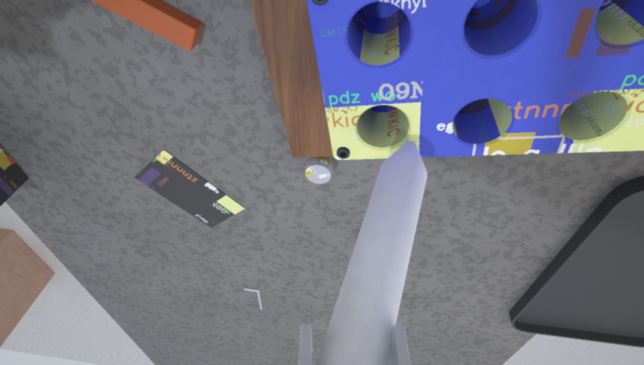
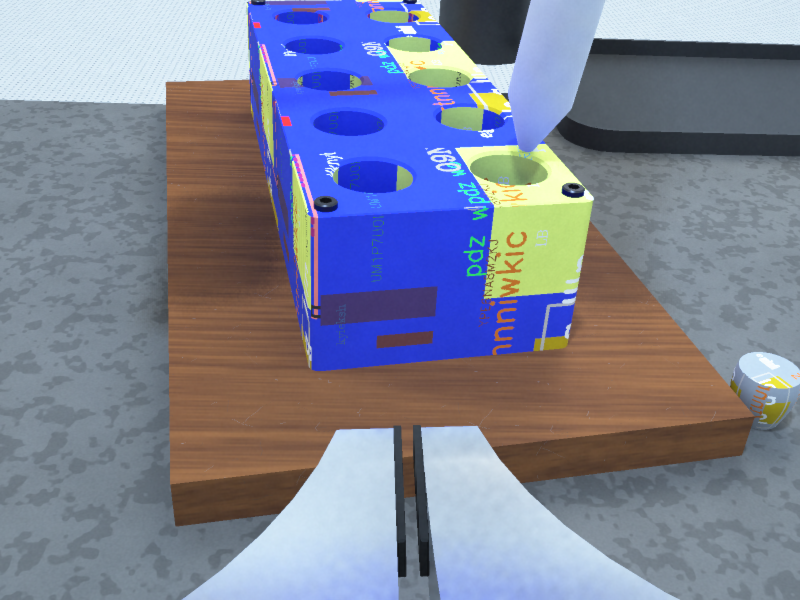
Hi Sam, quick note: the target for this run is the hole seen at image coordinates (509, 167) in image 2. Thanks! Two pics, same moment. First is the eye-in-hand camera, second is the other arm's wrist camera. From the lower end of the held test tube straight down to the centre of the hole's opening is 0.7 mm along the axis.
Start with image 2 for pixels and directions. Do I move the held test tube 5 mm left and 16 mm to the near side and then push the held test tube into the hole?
Not yet. Tilt the held test tube's back end 7° left and 10° to the far side, pivoting on its tip. Then make that move, and push it straight in.
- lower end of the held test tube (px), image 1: (410, 145)
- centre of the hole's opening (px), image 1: (382, 128)
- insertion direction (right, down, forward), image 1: [0.13, -0.71, 0.70]
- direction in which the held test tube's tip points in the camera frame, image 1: [0.33, -0.73, 0.60]
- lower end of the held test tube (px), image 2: (526, 147)
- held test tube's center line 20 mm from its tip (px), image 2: (541, 93)
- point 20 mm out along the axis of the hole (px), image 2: (516, 105)
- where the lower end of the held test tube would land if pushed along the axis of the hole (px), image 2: (525, 149)
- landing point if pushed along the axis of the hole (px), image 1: (410, 144)
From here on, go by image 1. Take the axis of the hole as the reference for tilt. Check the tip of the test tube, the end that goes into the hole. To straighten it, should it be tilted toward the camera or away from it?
Away from it
